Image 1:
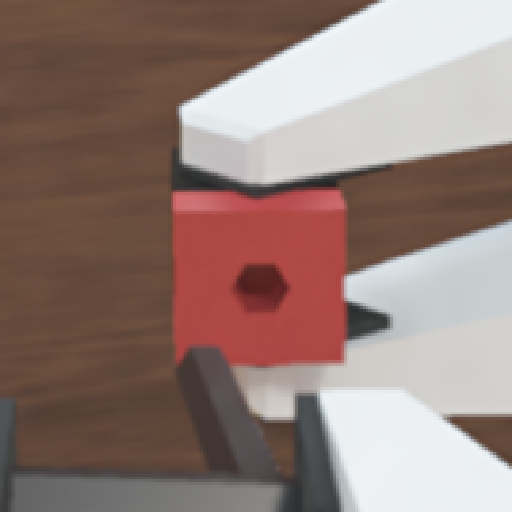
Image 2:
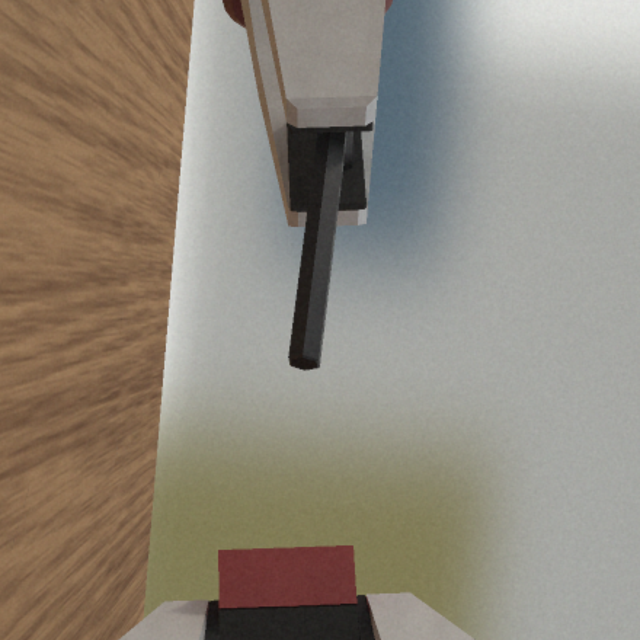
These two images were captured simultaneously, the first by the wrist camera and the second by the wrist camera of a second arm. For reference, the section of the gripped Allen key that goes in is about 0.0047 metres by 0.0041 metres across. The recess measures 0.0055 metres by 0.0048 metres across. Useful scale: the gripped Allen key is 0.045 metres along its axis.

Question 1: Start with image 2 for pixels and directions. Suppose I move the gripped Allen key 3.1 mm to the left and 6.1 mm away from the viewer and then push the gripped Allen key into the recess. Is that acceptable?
No. That move goes the wrong way. Tilt the gripped Allen key's tail end 9° to the left and 3° away from the viewer, pivoting on its leading end. Twist it 4° anticlockwise, as seen from its tail end. Shift the gripped Allen key 3.1 mm to the left and 6.1 mm toward the viewer. Then push it straight in.
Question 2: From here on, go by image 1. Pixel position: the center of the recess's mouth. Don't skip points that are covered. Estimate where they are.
(260, 288)
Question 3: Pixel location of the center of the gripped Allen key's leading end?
(203, 370)
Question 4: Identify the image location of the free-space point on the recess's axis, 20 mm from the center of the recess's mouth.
(273, 363)
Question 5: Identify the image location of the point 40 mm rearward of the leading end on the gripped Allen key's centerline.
(257, 502)
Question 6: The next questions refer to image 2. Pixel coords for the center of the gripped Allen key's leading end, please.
(303, 364)
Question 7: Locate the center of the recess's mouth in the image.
(286, 569)
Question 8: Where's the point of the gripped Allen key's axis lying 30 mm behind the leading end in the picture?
(327, 173)
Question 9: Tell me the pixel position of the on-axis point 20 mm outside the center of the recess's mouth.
(281, 414)
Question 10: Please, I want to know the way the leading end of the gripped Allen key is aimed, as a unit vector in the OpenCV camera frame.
[-0.12, 0.92, -0.38]
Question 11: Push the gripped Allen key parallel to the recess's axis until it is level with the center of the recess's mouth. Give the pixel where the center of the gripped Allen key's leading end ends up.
(313, 584)
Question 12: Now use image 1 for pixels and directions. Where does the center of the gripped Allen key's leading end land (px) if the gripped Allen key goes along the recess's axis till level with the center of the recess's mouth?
(194, 256)
